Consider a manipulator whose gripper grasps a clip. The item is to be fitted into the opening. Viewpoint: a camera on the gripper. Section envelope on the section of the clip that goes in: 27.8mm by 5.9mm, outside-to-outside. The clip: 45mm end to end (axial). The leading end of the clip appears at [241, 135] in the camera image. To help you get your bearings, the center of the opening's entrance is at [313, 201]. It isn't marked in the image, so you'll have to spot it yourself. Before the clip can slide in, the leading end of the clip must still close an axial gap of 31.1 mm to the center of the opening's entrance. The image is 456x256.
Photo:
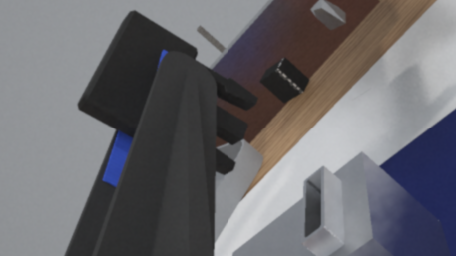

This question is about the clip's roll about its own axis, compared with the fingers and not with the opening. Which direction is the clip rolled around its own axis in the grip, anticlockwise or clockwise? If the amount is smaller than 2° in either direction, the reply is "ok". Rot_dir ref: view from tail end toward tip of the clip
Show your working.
Across its tip, its midline runs from [228, 173] to [253, 100]
Square in the fingers, that would run from [241, 162] to [241, 111]
So it's rolled about 29° clockwise
So: clockwise
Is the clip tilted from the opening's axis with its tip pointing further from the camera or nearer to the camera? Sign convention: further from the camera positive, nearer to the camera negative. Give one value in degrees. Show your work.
If it were straight, the clip would be seen about 75° from end-on
It's seen about 71° from end-on
Its tail end leans 75 - 71 = 4° nearer to the camera, so its tip points further from the camera
So: +4
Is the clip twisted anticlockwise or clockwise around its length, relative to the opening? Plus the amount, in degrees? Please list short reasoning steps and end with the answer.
Across its tip, its midline runs from [228, 173] to [253, 100]
Matched to the opening, that would run from [241, 162] to [241, 111]
So it's rolled about 29° clockwise
So: 29° clockwise
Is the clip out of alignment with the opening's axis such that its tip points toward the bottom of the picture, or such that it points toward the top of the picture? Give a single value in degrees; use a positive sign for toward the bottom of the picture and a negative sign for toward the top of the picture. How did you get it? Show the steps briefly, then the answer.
Tip at [241, 135]
30 mm back along its center line: [151, 83]
If it were straight, that would be at [161, 67]
The difference has a component of 19.0 px toward the bottom of the picture
At about 3.65 px/mm, that's 19.0 / 3.65 = 5.2 mm
Its tail end leans asin(5.2 / 30) = 10° that way, so its tip points toward the top of the picture
So: -10
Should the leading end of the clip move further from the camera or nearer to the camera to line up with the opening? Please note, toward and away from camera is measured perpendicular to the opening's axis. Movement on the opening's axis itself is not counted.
further
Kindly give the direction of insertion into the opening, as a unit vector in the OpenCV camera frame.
[0.74, 0.65, 0.20]
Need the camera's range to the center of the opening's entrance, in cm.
18.1 cm
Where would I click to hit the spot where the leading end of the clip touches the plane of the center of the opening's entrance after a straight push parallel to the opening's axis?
[318, 201]
